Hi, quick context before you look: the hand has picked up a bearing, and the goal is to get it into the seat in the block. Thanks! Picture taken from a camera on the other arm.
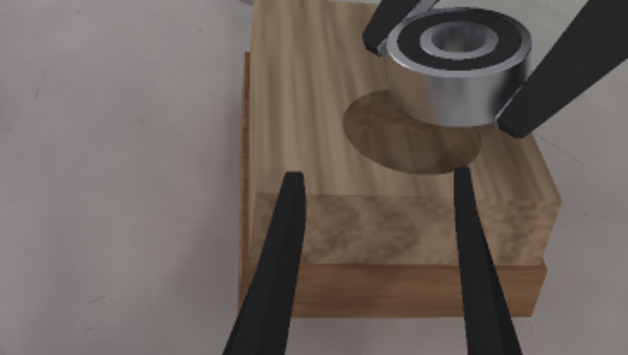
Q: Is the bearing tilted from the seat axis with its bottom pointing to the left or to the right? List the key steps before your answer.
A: Bottom at [459, 86]
10 mm back along its center line: [459, 54]
If it were straight, that would be at [466, 55]
The difference has a component of 7.8 px to the left
At about 3.77 px/mm, that's 7.8 / 3.77 = 2.1 mm
Its top leans asin(2.1 / 10) = 12° that way, so its bottom points to the right
Final answer: right
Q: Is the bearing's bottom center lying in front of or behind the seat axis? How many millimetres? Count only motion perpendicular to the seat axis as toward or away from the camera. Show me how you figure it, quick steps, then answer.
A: Bottom at [459, 86], seat at [412, 129]
Gap along the axis ≈ 13.6 mm
Pushed straight in, it lands at [449, 126]
Its miss has a component of 10.7 px away from the viewer
Scale that way ≈ 2.08 px/mm
Offset = 10.7 / 2.08 = 5.1 mm
Final answer: 5.1 mm behind
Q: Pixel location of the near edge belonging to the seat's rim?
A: [401, 172]
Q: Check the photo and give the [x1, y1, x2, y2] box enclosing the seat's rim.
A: [342, 89, 481, 174]
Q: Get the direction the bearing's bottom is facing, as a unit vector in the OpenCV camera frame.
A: [0.05, 0.86, 0.51]
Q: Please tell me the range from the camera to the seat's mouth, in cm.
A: 23.5 cm
